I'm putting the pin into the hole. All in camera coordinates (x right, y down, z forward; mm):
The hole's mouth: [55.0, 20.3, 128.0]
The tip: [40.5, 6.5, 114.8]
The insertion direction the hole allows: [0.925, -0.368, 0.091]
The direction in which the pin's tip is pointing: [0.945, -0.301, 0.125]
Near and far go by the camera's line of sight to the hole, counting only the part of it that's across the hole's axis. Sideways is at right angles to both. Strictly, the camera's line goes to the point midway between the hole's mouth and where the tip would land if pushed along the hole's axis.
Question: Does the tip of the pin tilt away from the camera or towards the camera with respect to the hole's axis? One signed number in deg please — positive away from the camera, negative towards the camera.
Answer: +3
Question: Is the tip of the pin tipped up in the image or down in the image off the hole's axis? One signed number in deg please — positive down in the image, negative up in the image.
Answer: +3
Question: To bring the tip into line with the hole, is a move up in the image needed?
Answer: no
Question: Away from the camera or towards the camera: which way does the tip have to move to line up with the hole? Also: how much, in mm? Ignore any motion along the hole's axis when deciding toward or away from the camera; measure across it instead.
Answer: away, 16.5 mm
